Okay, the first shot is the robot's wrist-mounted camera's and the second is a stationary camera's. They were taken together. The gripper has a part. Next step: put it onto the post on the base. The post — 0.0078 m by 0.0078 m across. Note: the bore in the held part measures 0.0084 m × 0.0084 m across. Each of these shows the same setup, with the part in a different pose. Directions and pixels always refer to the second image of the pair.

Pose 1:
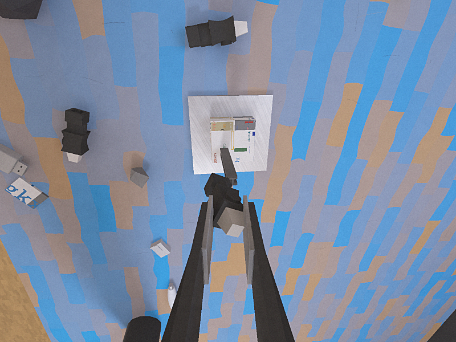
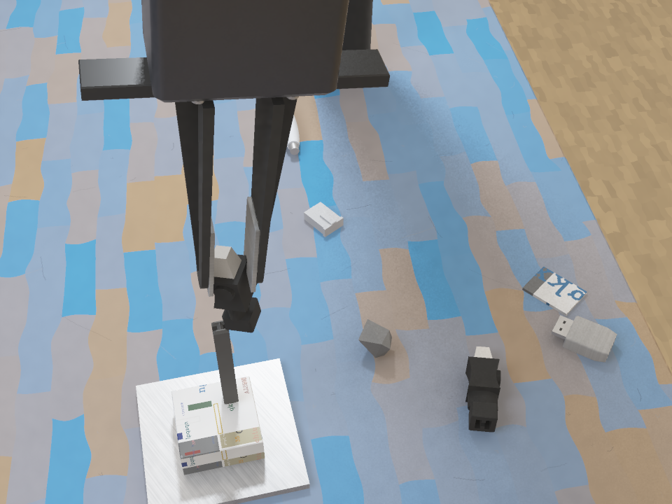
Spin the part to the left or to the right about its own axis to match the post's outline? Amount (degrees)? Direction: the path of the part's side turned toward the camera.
27.5 degrees right
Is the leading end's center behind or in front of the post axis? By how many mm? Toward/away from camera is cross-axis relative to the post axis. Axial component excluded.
0 mm
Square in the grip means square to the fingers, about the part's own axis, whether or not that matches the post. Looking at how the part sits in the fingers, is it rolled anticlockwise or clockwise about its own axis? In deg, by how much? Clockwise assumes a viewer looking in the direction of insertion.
27.6 degrees clockwise
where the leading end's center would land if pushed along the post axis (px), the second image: (244, 321)

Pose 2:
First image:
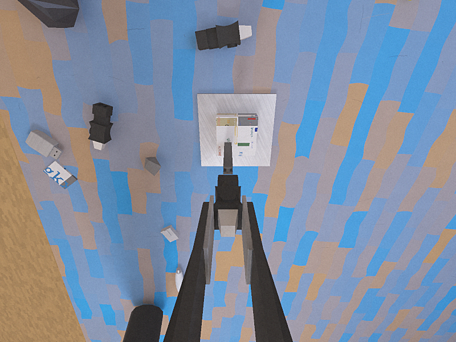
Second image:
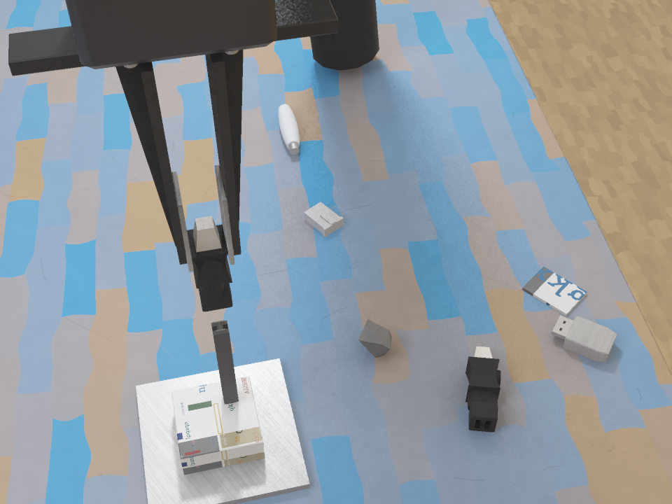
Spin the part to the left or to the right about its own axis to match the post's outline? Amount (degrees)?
0.0 degrees
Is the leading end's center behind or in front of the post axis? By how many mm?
0 mm
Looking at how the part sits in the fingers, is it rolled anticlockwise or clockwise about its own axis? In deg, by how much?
0.0 degrees
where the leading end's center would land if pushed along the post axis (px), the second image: (219, 325)
